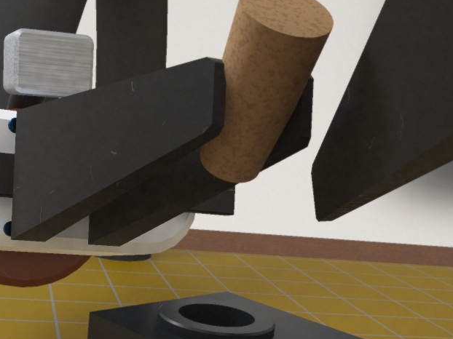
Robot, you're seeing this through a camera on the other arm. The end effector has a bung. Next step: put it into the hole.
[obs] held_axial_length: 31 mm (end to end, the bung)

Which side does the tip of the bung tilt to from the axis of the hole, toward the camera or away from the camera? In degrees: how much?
34° away
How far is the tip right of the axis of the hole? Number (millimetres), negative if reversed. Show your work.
Tip at (229, 161), hole at (216, 314)
Gap along the axis ≈ 29.6 mm
Pushed straight in, it lands at (210, 315)
Its miss has a component of 5.9 px left
Scale that way ≈ 5.17 px/mm
Offset = 5.9 / 5.17 = 1.1 mm
Answer: -1.1
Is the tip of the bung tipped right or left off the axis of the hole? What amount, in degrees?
11° left
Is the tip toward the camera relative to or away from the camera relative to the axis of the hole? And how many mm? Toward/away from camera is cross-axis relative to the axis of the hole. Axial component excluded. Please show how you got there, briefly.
Tip at (229, 161), hole at (216, 314)
Gap along the axis ≈ 29.6 mm
Pushed straight in, it lands at (210, 315)
Its miss has a component of 1.1 px toward the camera
Scale that way ≈ 1.43 px/mm
Offset = 1.1 / 1.43 = 0.8 mm
Answer: 0.8 mm toward
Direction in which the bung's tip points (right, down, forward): [-0.21, 0.64, 0.73]
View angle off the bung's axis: 53°
